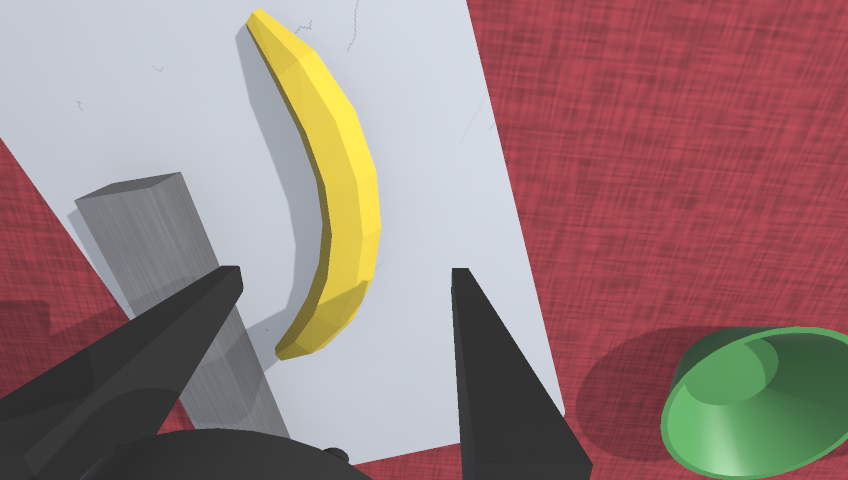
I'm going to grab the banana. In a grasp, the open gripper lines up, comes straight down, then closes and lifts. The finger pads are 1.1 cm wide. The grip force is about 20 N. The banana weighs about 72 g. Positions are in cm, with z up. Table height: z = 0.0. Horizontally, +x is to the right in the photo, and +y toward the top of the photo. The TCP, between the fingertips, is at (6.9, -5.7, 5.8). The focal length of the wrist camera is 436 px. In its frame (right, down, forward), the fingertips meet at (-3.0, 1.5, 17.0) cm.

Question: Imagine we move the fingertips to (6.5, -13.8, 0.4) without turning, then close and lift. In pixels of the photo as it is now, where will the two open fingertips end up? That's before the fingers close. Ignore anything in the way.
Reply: (295, 351) and (435, 353)

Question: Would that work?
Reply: No

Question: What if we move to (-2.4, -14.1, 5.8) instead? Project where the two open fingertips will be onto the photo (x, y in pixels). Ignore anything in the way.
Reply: (76, 429) and (248, 431)

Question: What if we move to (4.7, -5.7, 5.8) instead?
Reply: (185, 276) and (394, 278)

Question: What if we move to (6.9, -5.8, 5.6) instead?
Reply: (244, 275) and (451, 277)

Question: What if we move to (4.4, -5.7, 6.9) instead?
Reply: (163, 289) and (383, 292)

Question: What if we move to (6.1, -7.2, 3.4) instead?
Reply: (251, 278) and (430, 280)

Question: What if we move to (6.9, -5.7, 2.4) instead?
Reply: (271, 239) and (448, 241)

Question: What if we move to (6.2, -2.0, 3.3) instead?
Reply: (233, 167) and (433, 169)

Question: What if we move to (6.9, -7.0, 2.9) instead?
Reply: (270, 269) and (446, 271)
